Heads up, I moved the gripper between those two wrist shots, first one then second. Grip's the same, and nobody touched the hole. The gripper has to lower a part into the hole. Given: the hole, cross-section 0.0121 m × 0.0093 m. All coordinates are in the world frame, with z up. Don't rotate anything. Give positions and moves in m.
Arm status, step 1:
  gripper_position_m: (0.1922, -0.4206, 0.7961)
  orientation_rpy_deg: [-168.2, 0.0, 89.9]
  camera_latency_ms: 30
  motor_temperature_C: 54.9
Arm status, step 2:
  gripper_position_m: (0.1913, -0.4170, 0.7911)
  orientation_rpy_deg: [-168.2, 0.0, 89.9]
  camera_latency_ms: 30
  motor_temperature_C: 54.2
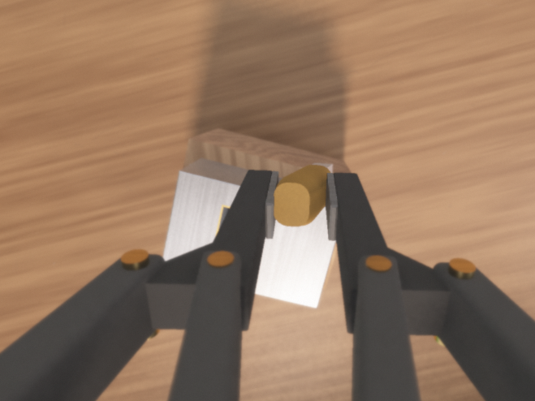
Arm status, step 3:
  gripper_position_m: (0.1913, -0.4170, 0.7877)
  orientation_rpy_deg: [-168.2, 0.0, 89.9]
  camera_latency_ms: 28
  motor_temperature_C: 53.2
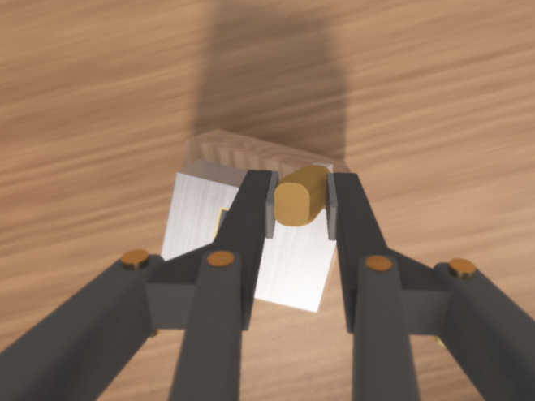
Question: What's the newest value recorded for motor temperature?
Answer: 53.2 C
